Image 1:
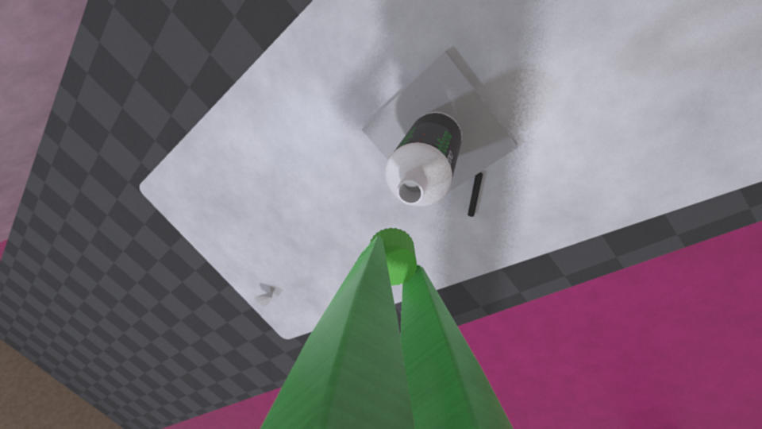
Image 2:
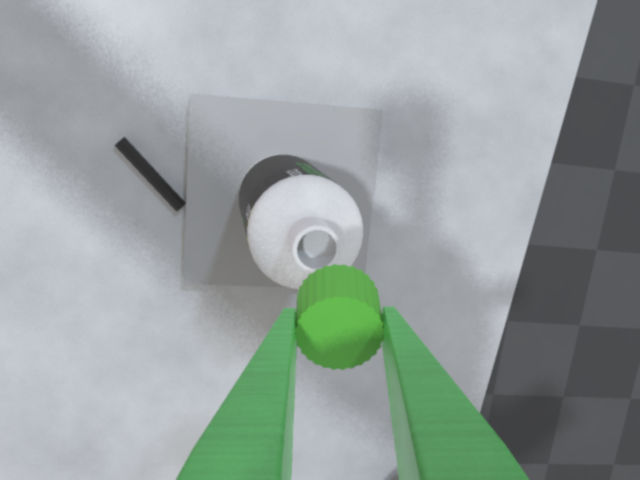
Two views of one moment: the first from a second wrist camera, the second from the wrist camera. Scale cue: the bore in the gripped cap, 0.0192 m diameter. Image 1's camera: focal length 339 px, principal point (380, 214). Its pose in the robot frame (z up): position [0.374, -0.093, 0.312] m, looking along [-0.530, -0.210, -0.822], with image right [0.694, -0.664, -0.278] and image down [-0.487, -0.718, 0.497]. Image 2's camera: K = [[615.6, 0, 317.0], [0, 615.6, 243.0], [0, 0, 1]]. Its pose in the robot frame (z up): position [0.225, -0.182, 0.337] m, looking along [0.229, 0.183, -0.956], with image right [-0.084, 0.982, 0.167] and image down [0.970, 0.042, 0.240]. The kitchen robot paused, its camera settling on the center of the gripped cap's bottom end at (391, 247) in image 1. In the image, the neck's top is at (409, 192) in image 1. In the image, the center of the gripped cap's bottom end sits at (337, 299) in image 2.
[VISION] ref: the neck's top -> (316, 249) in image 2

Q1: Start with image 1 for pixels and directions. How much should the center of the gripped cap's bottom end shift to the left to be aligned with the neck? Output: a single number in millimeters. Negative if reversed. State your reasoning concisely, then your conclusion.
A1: Leading end at (391, 247), neck at (409, 192)
Gap along the axis ≈ 56.2 mm
Pushed straight on, it lands at (413, 196)
Its miss has a component of 5.0 px to the right
Scale that way ≈ 1.56 px/mm
Offset = 5.0 / 1.56 = 3.2 mm
Answer: 3.2
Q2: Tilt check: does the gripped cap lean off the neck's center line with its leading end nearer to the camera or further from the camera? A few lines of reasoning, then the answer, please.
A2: Leading end at (391, 247)
10 mm back along its center line: (392, 258)
If it were straight, that would be at (386, 259)
The difference has a component of 2.4 px nearer to the camera
At about 1.58 px/mm, that's 2.4 / 1.58 = 1.5 mm
Its rear end leans asin(1.5 / 10) = 9° that way, so its leading end points further from the camera
Answer: Further
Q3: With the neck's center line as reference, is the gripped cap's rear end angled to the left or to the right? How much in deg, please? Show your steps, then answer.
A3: Leading end at (391, 247)
10 mm back along its center line: (392, 258)
If it were straight, that would be at (386, 259)
The difference has a component of 5.0 px to the right
At about 2.08 px/mm, that's 5.0 / 2.08 = 2.4 mm
Its rear end leans asin(2.4 / 10) = 14° that way, so its leading end points to the left
Answer: Right, 14 degrees
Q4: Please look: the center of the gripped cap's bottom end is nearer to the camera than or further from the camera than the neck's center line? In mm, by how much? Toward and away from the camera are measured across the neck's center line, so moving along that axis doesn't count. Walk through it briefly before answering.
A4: Image 1: leading end at (391, 247), neck at (409, 192)
Image 2: leading end at (337, 299), neck at (316, 249)
Let g be the gap along the axis, d the offset away from image 1's camera, and s the offset to the right in image 1
s ≈ 3.2 mm
In image 1 it looks 28.8 mm out along the axis: 0.49 g + 0.87 d - 0.01 s = 28.8
In image 2 it looks 14.9 mm out along the axis: 0.3 g - 0.94 d - 0.16 s = 14.9
Solving: g = 56.1 mm, d = 1.5 mm
Answer: Further, 1.5 mm
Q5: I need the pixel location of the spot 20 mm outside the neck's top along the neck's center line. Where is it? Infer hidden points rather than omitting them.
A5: (402, 207)
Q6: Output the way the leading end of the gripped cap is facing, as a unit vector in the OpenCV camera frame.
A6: [0.00, -0.46, 0.89]
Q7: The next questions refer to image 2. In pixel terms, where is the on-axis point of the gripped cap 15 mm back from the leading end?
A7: (339, 331)
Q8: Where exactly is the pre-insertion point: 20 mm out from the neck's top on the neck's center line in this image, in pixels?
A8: (326, 264)
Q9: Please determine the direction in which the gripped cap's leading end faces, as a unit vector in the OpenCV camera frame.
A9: [0.00, -0.46, 0.89]
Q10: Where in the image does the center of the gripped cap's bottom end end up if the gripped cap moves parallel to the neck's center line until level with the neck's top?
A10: (307, 249)
